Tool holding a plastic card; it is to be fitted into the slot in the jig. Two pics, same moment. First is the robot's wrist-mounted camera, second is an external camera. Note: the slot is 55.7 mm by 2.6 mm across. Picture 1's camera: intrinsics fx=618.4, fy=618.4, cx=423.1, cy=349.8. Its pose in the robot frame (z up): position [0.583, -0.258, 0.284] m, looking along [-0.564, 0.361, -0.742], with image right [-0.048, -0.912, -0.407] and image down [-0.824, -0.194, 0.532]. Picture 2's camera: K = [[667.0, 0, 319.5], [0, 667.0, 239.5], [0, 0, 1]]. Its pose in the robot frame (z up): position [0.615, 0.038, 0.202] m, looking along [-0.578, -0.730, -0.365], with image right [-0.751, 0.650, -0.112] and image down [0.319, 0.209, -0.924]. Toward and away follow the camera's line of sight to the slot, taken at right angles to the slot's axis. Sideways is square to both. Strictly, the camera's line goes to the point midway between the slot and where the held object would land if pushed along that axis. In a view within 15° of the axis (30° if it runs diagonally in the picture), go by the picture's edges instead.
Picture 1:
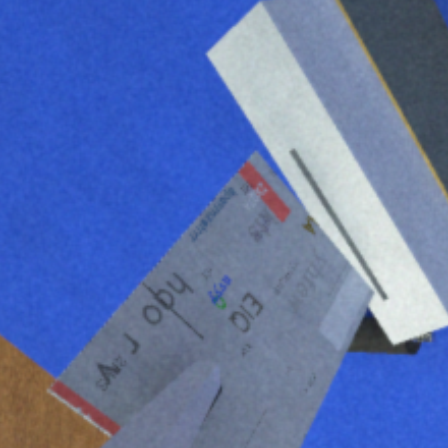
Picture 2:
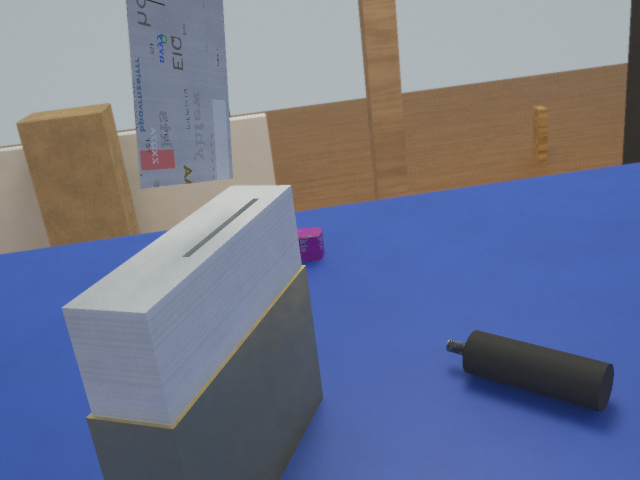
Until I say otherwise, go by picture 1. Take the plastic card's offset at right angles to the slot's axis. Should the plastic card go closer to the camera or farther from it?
Farther
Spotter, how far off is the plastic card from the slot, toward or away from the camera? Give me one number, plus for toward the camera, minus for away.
+7.4 mm
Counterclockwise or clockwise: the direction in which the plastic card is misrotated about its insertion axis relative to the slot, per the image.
clockwise
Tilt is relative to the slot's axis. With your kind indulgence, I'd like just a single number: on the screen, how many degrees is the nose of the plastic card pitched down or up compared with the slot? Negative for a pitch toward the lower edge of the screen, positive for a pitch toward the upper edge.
+14°
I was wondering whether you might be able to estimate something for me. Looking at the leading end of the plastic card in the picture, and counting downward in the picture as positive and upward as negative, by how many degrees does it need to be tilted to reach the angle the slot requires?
+14°
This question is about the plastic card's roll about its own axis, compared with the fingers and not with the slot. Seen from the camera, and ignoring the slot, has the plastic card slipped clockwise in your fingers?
No
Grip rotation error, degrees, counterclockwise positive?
+32°
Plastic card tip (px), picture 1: x=319, y=226
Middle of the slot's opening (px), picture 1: x=340, y=227
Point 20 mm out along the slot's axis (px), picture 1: x=306, y=253
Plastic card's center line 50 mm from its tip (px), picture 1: x=242, y=348
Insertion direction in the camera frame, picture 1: [0.41, -0.53, 0.74]
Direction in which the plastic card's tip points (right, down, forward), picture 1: [0.26, -0.71, 0.65]
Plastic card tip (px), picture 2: x=191, y=183
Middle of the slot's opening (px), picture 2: x=224, y=224
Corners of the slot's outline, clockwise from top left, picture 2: x=181, y=256, x=253, y=198, x=259, y=198, x=189, y=256
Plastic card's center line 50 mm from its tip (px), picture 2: x=181, y=29
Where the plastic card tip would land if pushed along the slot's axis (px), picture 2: x=200, y=229
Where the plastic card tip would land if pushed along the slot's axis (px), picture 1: x=347, y=206
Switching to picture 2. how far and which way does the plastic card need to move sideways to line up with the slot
8.4 mm right
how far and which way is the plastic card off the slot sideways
8.4 mm left
